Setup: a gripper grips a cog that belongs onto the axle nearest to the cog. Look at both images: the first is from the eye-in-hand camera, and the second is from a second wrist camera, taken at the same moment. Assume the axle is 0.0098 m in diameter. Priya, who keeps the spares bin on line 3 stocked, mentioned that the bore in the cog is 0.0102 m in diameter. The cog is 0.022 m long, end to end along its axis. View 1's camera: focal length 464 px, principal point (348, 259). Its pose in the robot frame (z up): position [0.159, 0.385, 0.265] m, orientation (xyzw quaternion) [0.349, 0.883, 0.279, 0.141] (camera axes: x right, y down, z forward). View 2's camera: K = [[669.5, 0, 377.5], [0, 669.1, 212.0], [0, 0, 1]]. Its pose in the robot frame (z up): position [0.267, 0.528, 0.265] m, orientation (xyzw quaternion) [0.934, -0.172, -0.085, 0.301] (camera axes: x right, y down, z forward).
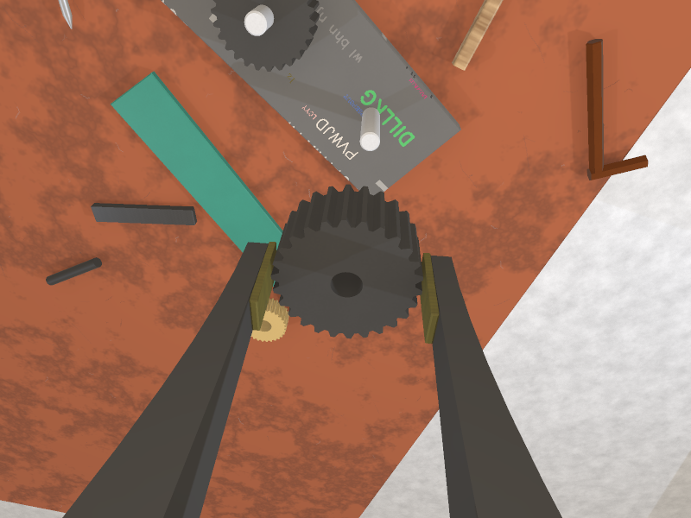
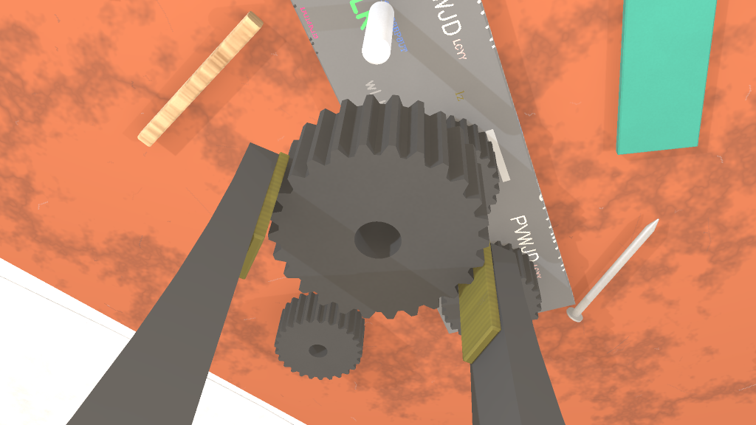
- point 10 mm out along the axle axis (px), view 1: (369, 150)
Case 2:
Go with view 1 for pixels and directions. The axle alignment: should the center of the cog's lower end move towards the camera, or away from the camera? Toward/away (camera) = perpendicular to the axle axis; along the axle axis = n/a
towards
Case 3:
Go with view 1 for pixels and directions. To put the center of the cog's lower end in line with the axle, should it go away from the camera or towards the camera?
towards
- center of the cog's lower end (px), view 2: (382, 183)
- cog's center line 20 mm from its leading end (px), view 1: (346, 281)
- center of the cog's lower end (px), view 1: (350, 245)
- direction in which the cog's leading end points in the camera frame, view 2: [0.05, -0.59, 0.80]
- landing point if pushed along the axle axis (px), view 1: (359, 149)
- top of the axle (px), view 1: (369, 142)
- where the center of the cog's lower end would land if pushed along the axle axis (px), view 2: (394, 47)
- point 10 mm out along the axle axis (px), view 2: (374, 64)
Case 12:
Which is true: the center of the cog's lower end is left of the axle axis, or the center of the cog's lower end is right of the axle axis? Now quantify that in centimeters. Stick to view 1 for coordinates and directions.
left, 0.50 cm
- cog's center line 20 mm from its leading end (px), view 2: (378, 235)
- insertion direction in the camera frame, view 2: [0.05, -0.59, 0.80]
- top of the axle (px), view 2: (376, 51)
